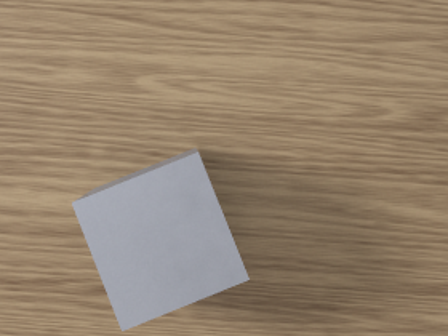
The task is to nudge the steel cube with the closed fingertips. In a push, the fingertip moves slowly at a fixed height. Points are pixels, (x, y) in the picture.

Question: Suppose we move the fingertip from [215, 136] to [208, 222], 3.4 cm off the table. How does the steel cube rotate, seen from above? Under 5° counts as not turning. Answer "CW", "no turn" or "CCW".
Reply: CW

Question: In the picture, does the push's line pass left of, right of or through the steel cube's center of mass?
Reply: Right of it

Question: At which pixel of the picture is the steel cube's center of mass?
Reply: [163, 229]

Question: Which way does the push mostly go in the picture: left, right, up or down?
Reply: down
